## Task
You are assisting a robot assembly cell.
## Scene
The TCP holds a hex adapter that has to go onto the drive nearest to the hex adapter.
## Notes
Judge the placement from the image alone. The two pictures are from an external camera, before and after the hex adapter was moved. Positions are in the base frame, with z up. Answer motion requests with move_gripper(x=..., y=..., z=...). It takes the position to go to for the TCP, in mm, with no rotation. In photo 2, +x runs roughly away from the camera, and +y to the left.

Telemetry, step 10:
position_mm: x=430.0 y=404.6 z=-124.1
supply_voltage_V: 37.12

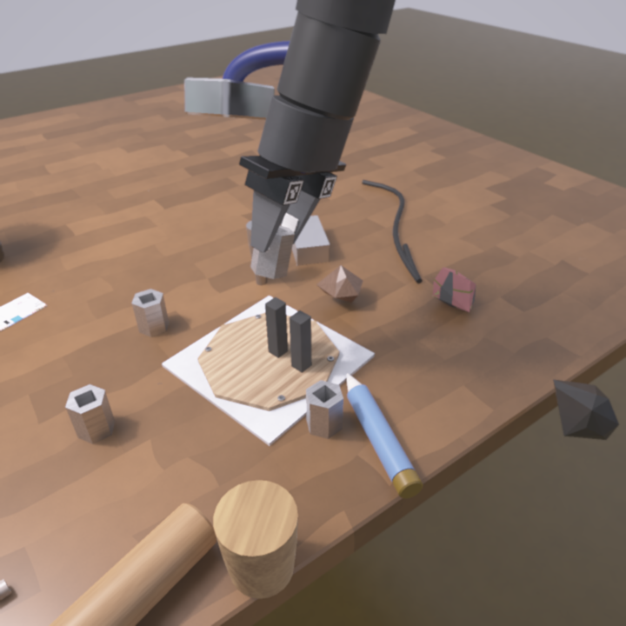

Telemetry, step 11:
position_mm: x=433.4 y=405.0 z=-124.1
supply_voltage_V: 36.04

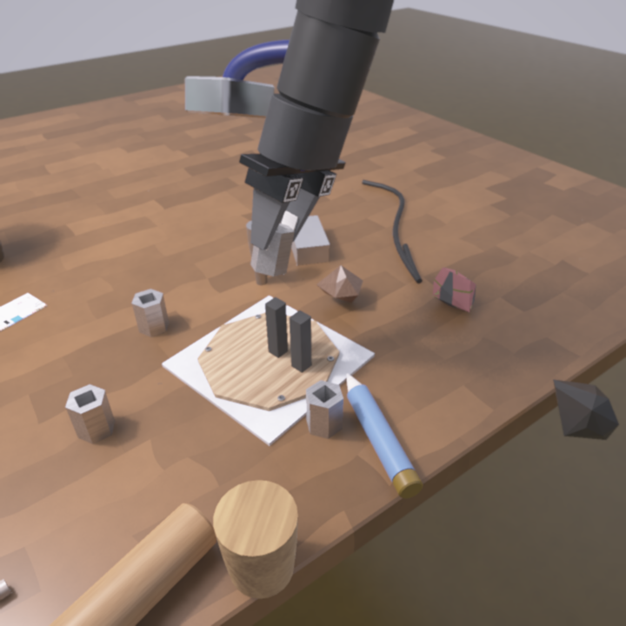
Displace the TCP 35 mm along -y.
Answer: move_gripper(x=433.4, y=370.0, z=-124.1)
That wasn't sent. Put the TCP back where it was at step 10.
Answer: move_gripper(x=430.0, y=404.6, z=-124.1)
